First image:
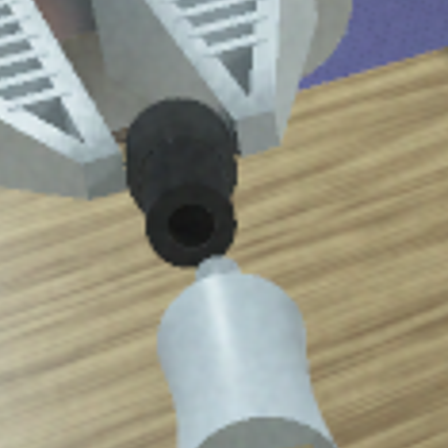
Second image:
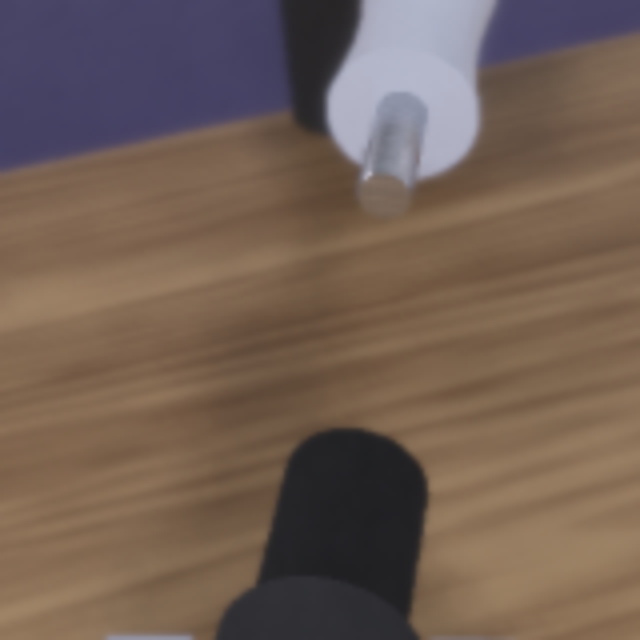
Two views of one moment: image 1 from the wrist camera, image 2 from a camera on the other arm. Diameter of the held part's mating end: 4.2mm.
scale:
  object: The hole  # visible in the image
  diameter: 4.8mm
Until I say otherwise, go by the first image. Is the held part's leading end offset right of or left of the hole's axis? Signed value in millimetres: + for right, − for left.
+1.6
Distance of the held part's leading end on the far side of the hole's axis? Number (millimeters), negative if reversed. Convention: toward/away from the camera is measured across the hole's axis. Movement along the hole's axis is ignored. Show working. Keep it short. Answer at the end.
The first image: tip at (218, 277), hole at (191, 226)
The second image: tip at (384, 196), hole at (356, 484)
Let g be the gap along the axis, d the offset away from the first image's camera, and s the offset to the right in the first image
s ≈ 1.6 mm
In the first image it looks 4.8 mm out along the axis: 0.39 g + 0.92 d - 0.01 s = 4.8
In the second image it looks 21.0 mm out along the axis: 0.67 g - 0.73 d - 0.08 s = 21.0
Solving: g = 25.5 mm, d = -5.6 mm
Answer: -5.6
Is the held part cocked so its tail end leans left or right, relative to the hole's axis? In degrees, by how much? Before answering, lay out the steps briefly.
Tip at (218, 277)
20 mm back along its center line: (241, 387)
If it were straight, that would be at (239, 386)
The difference has a component of 1.4 px right
At about 12.95 px/mm, that's 1.4 / 12.95 = 0.1 mm
Its tail end leans asin(0.1 / 20) = 0° that way
Answer: 0 deg
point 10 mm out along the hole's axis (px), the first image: (198, 266)
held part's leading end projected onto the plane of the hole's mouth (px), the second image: (334, 413)
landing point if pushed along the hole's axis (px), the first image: (197, 173)
